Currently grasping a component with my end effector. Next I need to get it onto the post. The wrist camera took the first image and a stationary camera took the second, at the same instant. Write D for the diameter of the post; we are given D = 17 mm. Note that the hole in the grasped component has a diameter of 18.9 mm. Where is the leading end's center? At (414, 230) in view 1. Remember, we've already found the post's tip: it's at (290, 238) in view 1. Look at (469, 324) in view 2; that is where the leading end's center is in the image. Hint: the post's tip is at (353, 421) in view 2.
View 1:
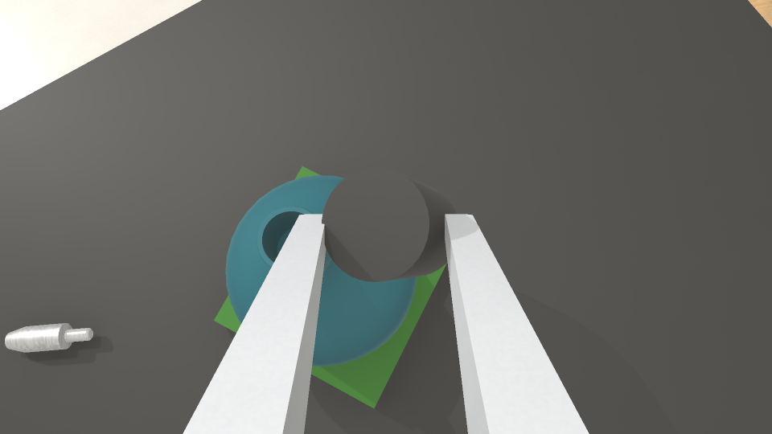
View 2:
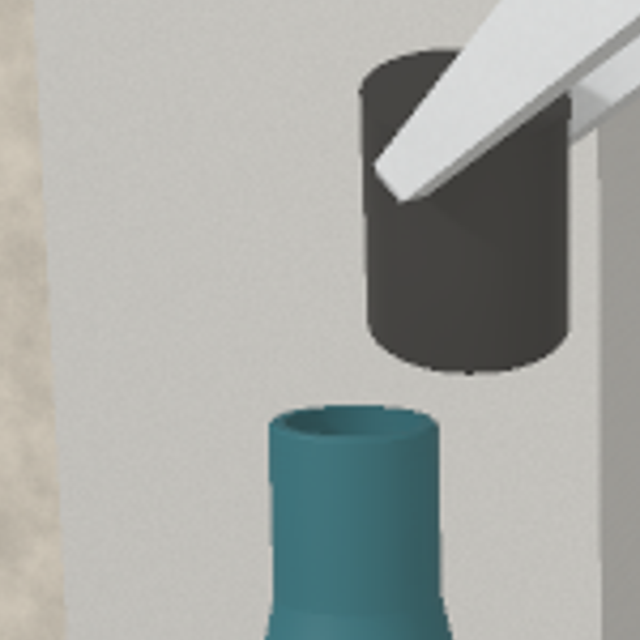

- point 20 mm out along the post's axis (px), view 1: (272, 221)
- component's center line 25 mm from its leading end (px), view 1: (378, 225)
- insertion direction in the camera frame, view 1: [0.02, 0.22, 0.98]
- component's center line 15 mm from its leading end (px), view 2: (467, 203)
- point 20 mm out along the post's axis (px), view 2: (348, 226)
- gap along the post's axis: 4.9 mm
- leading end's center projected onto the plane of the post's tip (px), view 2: (469, 368)
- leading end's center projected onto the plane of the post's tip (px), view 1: (413, 234)

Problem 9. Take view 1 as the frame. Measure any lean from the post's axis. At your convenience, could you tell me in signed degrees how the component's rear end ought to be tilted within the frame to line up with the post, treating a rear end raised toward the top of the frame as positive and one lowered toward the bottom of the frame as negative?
+8°

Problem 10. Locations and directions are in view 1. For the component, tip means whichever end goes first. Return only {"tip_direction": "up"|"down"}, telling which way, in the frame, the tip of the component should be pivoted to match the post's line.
{"tip_direction": "down"}

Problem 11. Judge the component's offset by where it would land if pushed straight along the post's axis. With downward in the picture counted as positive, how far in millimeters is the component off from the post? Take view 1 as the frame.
-1.0 mm

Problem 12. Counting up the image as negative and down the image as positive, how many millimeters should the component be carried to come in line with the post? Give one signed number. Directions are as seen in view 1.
+1.0 mm

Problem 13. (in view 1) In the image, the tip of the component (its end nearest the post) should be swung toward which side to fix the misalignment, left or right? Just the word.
left

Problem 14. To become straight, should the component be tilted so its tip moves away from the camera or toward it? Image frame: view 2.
It should be tilted so its tip moves toward the camera.

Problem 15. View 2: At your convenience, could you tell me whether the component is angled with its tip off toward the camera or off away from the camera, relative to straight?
Away

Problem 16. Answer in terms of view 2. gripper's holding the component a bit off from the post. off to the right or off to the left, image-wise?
to the right

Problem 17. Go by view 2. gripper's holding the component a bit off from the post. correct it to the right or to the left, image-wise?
to the left
